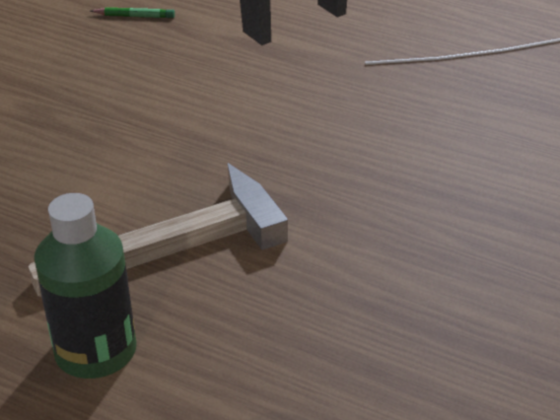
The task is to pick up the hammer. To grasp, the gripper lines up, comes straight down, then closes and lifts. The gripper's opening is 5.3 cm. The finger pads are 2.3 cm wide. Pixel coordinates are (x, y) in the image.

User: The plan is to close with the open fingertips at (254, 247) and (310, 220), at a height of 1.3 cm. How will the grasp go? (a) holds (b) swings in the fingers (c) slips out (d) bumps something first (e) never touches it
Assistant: a
